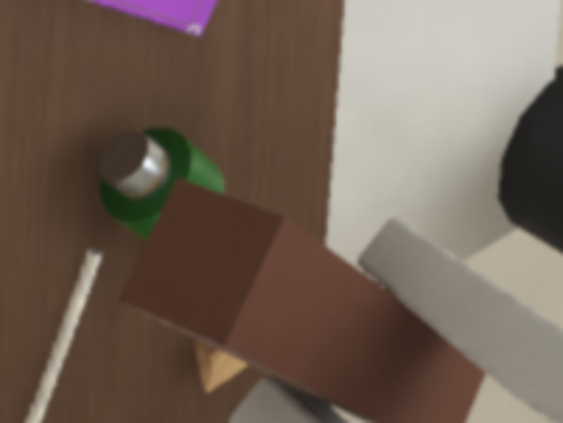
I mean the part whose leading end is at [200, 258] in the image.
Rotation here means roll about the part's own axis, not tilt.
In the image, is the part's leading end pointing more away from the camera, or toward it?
toward

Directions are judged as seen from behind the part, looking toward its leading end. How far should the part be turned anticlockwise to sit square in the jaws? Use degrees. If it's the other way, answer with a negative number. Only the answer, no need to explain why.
17
